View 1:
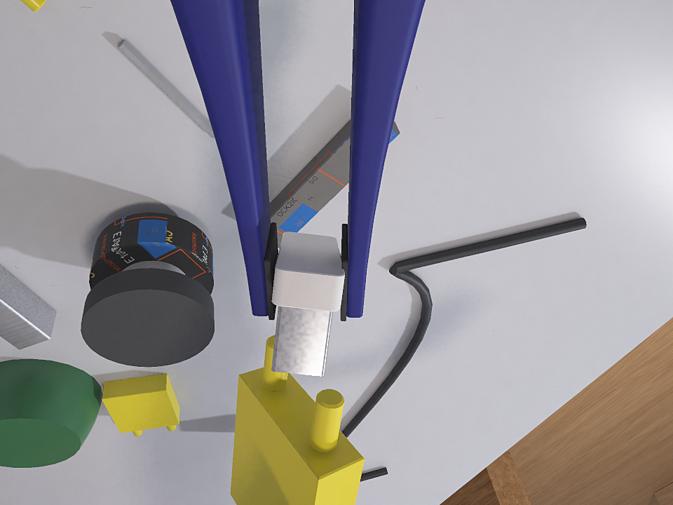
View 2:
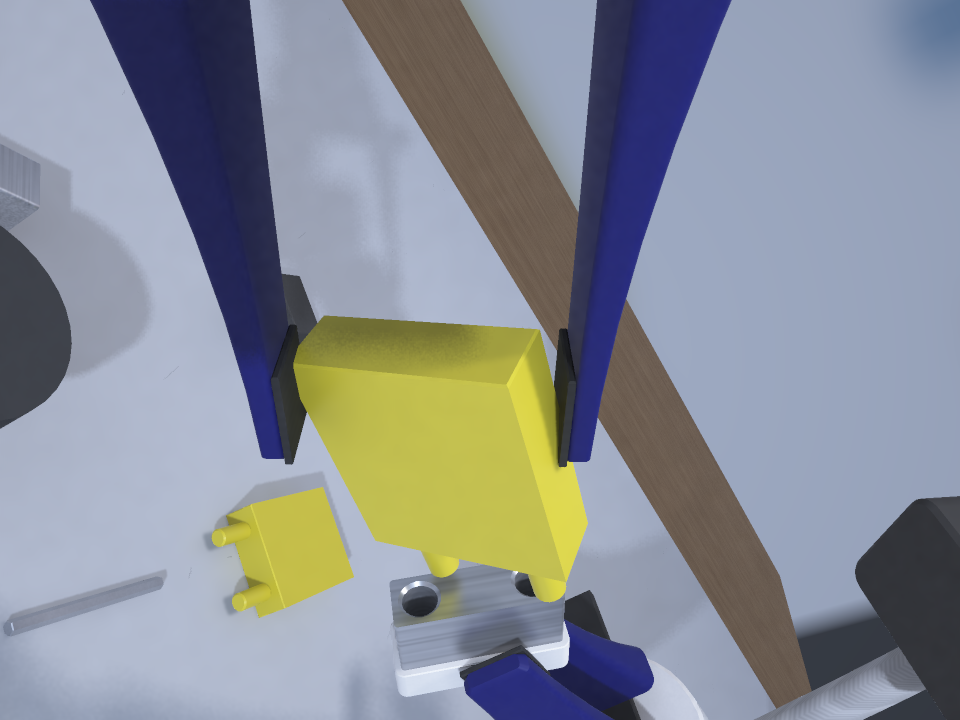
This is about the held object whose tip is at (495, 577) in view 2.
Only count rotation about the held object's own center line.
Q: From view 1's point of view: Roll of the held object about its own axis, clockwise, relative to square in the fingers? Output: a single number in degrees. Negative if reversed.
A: -23.6

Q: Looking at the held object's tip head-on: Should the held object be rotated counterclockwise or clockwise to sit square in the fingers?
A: Clockwise
